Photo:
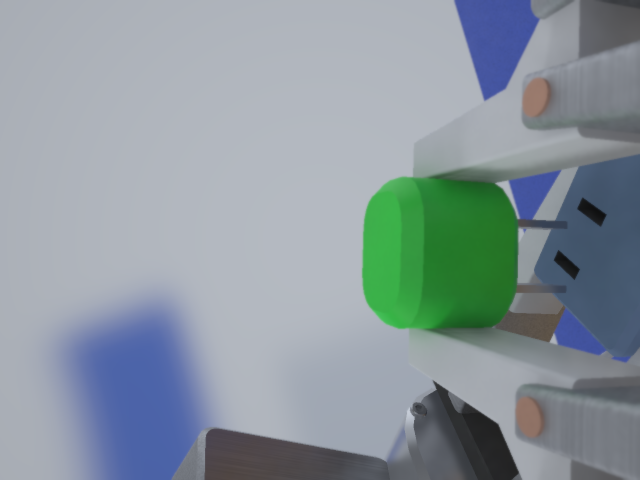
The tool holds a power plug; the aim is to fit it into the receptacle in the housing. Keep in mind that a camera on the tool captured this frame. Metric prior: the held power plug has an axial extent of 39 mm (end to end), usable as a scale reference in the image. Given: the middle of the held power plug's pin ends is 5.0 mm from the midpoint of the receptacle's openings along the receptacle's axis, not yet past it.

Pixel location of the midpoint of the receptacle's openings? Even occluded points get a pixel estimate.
[578, 238]

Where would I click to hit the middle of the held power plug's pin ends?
[557, 256]

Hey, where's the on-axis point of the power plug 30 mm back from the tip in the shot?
[422, 253]

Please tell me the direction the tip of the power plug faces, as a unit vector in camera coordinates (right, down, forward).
[0.96, 0.03, 0.26]

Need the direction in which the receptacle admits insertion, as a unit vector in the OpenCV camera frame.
[0.96, 0.03, 0.26]

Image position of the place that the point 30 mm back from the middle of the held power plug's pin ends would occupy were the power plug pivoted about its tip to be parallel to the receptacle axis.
[422, 253]

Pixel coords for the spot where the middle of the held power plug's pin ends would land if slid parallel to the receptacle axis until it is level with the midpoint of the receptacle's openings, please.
[577, 257]

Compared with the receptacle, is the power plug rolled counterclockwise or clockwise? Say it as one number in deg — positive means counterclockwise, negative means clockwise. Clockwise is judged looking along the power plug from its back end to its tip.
32

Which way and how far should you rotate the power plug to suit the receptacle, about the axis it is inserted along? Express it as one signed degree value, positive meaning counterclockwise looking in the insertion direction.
-32°

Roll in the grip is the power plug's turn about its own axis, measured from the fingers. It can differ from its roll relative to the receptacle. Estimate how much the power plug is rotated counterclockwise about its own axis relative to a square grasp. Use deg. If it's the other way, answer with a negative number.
0

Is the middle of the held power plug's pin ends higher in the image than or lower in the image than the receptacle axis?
lower

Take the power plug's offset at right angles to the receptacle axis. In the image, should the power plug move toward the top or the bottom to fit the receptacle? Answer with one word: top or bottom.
top

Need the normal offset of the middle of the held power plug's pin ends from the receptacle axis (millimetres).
4 mm
